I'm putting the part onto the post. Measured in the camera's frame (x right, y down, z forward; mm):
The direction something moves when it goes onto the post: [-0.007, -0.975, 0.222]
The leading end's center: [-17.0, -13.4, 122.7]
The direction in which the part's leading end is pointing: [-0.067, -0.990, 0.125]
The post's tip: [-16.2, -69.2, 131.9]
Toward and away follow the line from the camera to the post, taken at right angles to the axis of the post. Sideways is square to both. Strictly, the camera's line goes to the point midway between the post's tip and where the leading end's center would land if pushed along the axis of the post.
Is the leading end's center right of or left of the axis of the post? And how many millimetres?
left, 0.7 mm

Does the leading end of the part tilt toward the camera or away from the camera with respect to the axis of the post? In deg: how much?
toward, 5 degrees

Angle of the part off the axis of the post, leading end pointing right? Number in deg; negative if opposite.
-4

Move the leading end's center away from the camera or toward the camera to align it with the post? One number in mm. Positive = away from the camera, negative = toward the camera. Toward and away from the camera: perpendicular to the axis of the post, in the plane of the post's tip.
-3.6
